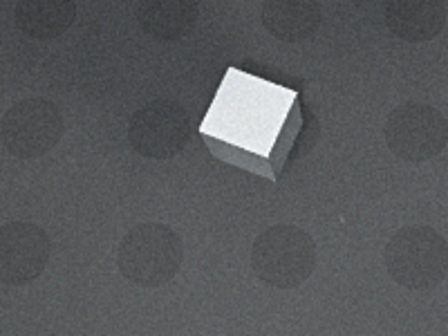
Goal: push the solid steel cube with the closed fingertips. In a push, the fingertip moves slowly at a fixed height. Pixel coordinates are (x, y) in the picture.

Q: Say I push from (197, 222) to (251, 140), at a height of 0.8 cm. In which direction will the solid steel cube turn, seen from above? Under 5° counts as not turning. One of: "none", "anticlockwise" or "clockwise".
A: none
